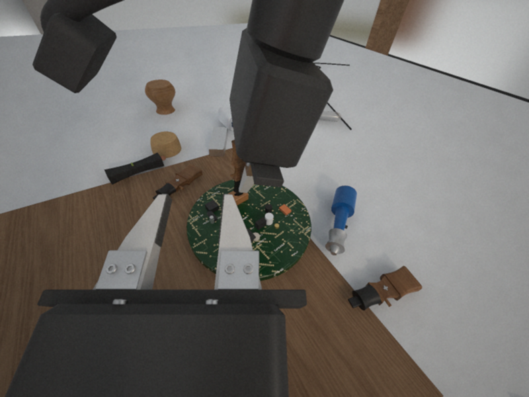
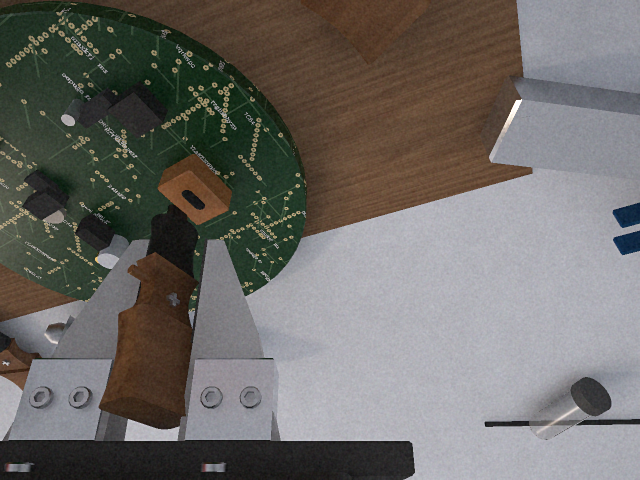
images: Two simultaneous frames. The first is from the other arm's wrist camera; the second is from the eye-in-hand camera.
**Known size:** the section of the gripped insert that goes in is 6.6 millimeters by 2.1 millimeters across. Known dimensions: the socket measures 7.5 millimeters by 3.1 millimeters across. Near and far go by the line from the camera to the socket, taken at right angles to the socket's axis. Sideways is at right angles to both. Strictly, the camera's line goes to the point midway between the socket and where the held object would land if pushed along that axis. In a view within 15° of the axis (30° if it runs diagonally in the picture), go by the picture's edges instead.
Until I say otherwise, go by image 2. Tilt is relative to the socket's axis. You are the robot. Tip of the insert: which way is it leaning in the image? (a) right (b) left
b

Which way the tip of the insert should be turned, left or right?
It should be turned to the right.

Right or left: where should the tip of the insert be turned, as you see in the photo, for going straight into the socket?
right

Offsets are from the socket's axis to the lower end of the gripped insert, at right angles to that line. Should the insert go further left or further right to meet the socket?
right

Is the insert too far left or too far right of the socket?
left

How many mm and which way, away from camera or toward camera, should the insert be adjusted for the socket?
3 mm toward the camera.

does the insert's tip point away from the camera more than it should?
no

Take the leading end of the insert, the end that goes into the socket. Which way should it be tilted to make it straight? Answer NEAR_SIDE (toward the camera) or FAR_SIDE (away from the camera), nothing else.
FAR_SIDE

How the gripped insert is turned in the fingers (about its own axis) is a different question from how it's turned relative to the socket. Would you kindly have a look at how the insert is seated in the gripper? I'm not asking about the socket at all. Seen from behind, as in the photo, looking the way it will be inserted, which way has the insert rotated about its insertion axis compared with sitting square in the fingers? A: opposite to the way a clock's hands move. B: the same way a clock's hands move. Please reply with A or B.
A

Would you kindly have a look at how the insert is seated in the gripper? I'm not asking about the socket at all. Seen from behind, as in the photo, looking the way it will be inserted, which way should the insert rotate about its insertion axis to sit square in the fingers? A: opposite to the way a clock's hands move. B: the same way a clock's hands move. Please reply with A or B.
B
